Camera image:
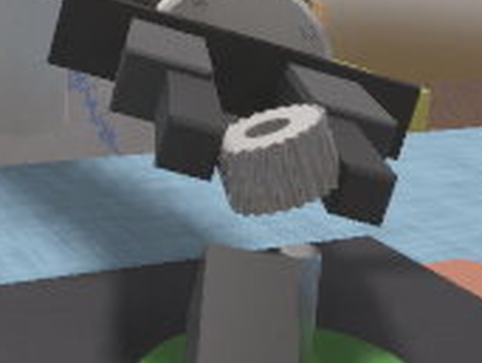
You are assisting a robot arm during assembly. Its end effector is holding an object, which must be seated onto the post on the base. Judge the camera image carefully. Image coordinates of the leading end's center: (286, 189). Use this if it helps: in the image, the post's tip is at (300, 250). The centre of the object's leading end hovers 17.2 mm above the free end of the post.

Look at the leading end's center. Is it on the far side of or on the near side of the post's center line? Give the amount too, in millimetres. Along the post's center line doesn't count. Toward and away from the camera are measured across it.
11.8 mm to the near side
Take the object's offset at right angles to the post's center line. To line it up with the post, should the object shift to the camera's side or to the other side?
the other side
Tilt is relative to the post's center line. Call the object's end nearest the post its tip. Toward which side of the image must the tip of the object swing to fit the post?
Left
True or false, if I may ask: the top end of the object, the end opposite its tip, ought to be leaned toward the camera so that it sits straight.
False
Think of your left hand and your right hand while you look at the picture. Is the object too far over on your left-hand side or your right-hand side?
It's too far over on the left-hand side.
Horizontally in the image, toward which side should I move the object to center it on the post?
The right.
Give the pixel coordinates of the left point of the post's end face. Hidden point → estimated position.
(280, 248)
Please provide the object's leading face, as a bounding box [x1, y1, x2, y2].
[236, 166, 337, 214]
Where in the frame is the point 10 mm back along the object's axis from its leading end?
(272, 145)
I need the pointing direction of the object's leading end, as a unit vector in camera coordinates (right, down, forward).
[0.28, 0.90, 0.32]
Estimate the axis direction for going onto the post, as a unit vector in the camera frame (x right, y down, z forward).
[-0.07, 0.96, 0.26]
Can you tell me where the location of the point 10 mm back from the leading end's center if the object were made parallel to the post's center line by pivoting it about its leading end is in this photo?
(290, 142)
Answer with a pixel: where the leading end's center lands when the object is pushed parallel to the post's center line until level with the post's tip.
(280, 268)
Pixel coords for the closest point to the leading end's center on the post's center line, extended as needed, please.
(307, 175)
